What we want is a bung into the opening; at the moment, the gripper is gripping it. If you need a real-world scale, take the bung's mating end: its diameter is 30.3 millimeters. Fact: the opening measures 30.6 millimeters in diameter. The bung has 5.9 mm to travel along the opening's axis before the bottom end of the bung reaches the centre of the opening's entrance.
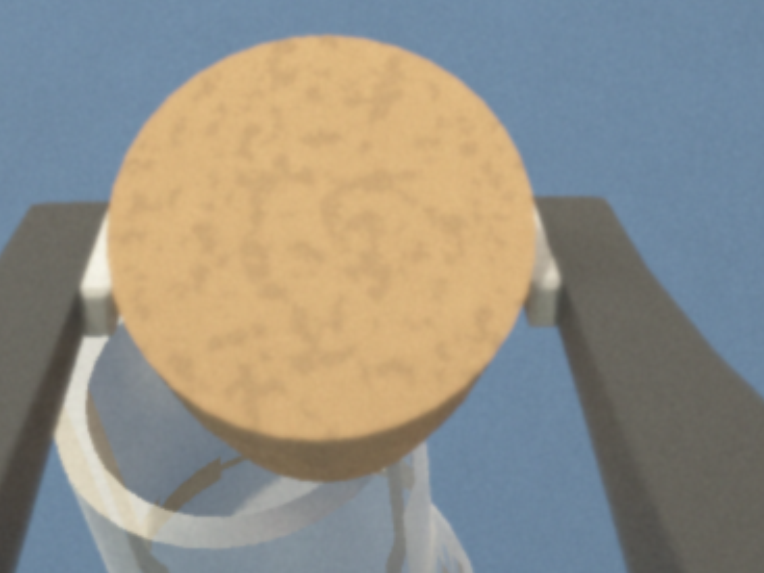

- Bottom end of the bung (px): (328,342)
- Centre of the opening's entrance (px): (238,377)
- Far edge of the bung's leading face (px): (302,218)
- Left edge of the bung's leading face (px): (193,373)
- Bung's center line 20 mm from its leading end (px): (326,276)
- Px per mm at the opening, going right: 10.1
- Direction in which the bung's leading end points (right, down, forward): [-0.08, 0.46, 0.88]
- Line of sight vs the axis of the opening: 37 degrees
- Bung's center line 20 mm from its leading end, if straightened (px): (307,203)
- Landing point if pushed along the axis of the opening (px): (334,377)
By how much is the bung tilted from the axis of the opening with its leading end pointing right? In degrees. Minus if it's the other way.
-1
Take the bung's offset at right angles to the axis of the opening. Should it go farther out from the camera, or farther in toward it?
Farther out from the camera, 2.7 mm.
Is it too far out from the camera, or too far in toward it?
Too far in toward the camera, 2.7 mm.
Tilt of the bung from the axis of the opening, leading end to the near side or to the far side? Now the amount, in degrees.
22 degrees to the far side
